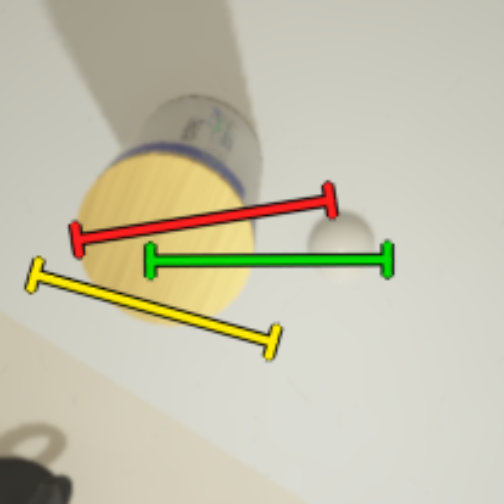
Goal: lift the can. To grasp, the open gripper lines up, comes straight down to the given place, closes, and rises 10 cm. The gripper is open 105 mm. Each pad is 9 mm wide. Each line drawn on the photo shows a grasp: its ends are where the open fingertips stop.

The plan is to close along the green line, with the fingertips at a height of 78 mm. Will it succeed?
No
